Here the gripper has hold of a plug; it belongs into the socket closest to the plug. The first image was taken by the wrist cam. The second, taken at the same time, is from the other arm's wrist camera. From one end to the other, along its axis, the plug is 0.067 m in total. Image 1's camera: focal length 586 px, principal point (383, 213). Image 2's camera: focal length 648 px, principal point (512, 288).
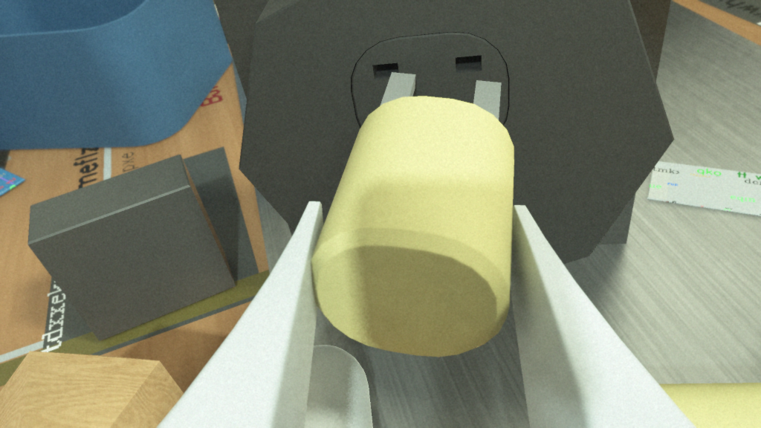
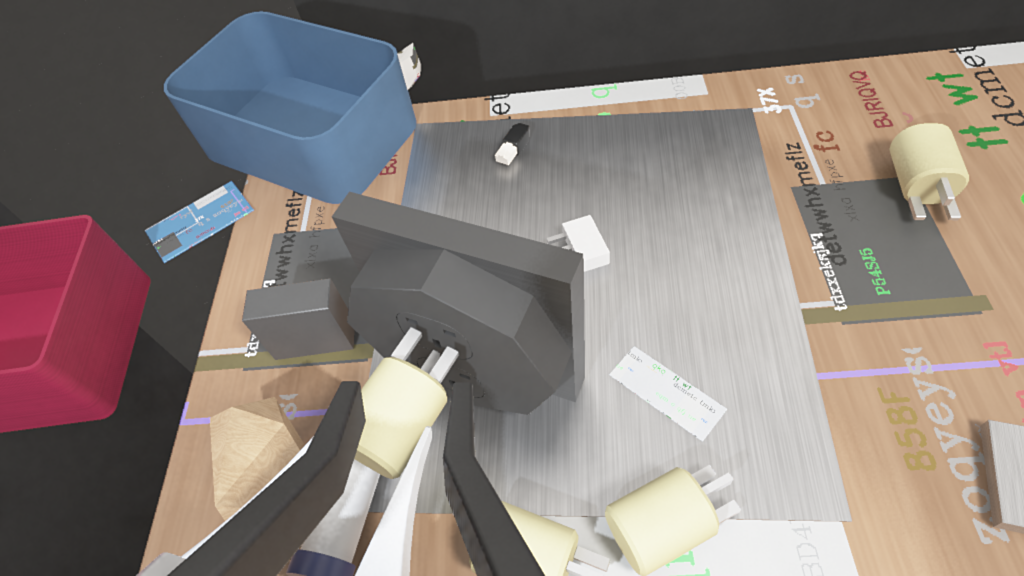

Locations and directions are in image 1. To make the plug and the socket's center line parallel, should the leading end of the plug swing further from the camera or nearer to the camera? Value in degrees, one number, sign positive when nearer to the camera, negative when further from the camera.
-1
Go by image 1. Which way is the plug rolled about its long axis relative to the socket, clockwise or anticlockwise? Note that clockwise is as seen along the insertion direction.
clockwise
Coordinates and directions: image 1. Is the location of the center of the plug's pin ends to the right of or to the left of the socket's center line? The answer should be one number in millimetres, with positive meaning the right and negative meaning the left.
4
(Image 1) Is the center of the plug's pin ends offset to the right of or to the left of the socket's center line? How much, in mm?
right, 4 mm
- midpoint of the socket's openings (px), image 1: (429, 99)
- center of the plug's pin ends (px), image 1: (442, 114)
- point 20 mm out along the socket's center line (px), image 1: (428, 140)
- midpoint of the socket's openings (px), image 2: (434, 336)
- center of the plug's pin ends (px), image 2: (436, 348)
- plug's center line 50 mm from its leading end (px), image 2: (382, 429)
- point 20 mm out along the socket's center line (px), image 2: (417, 368)
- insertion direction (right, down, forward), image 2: [0.38, -0.78, 0.49]
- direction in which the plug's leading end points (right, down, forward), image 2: [0.48, -0.75, 0.45]
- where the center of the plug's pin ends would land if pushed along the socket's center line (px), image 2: (440, 340)
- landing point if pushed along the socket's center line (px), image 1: (442, 104)
